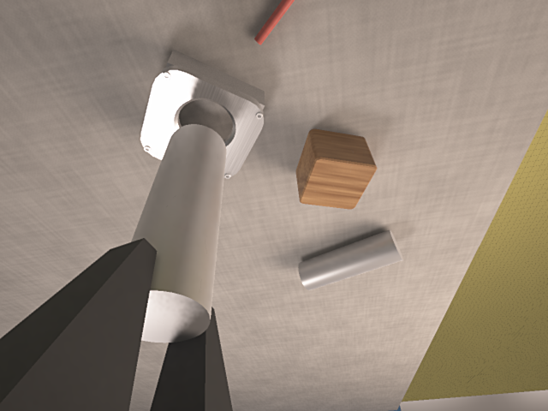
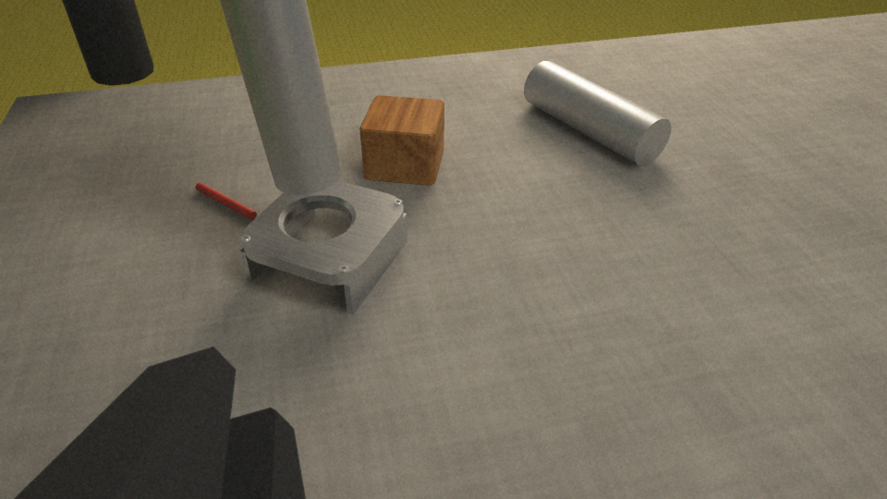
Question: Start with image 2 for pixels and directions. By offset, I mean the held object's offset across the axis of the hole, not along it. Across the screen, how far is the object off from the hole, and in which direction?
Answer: 1.2 mm to the left
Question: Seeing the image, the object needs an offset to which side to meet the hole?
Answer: The right
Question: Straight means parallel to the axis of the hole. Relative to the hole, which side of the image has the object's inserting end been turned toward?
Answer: Right
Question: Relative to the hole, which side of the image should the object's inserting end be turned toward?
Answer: Left
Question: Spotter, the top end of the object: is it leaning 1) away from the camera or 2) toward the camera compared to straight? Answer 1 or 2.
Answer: 1
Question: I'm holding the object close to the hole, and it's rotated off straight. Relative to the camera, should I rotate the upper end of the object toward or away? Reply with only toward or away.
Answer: toward
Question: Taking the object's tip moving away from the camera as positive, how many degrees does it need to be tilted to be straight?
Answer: 2°
